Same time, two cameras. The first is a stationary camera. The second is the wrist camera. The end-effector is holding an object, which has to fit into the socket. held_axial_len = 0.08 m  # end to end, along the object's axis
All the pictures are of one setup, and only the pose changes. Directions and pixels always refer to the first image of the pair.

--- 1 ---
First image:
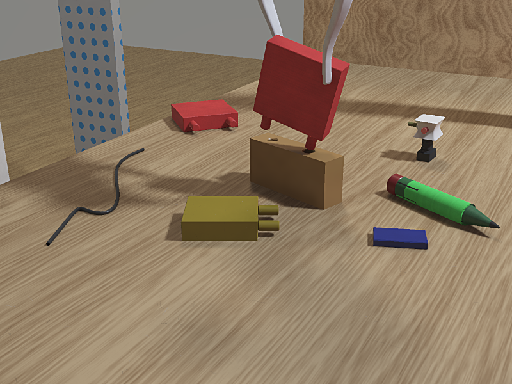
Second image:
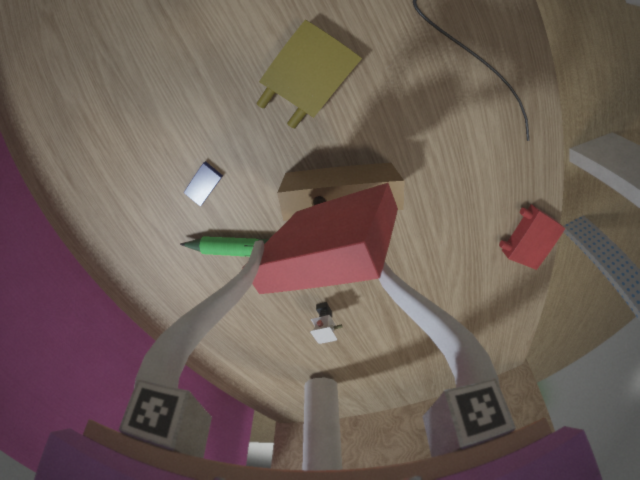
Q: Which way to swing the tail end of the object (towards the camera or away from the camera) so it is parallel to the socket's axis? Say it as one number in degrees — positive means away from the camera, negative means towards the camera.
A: 16
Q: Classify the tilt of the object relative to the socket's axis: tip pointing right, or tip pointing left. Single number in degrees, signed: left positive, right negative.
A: 11
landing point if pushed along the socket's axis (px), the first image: (287, 146)

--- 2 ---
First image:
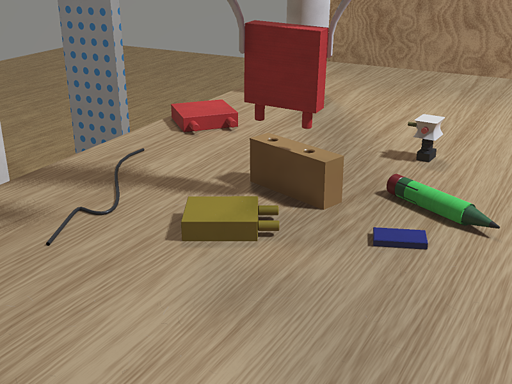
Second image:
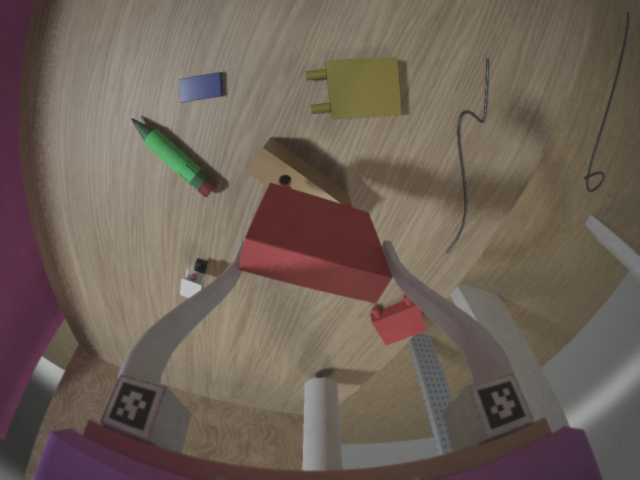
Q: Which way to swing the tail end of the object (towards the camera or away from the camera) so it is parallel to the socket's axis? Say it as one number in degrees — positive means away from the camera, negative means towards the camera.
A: 2
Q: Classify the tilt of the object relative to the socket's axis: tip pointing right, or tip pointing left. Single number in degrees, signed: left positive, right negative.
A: 1
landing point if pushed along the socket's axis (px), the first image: (282, 147)

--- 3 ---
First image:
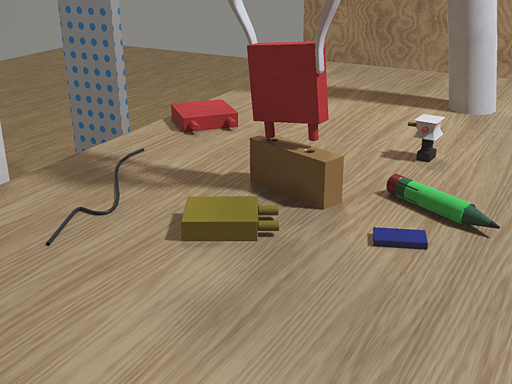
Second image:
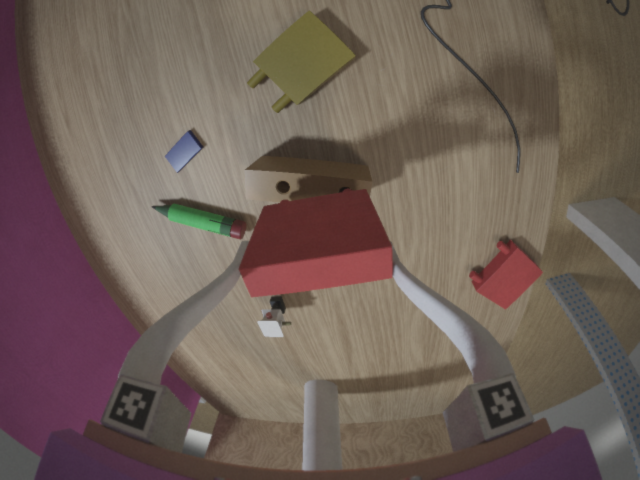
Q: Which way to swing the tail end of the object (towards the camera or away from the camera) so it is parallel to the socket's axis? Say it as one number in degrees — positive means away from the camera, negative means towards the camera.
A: -4
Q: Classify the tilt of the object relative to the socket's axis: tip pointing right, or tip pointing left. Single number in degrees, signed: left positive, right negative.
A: -5
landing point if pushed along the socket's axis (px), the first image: (291, 143)

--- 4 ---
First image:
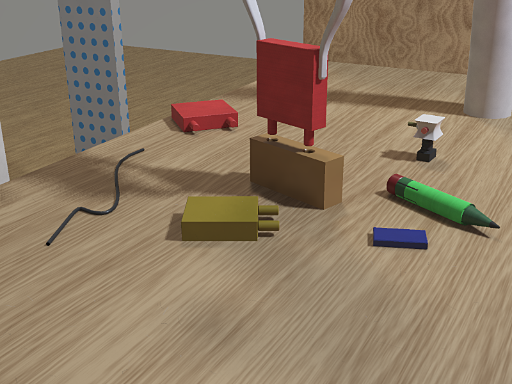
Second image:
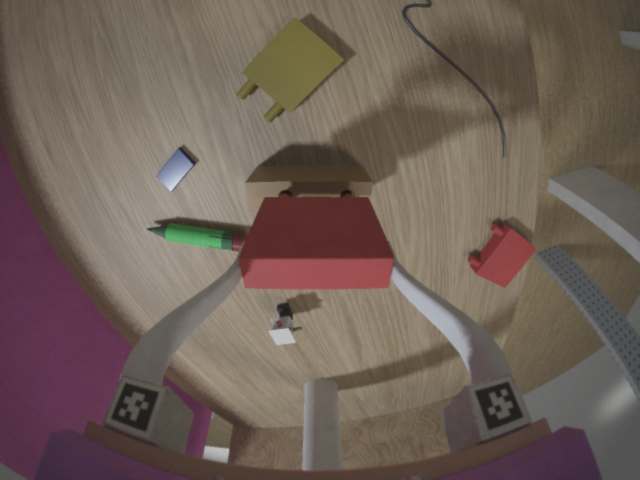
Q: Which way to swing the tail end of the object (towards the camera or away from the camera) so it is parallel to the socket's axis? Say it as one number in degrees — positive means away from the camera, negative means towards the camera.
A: 0
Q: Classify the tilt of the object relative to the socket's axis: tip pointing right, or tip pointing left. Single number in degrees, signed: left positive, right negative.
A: 0
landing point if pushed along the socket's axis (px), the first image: (289, 145)
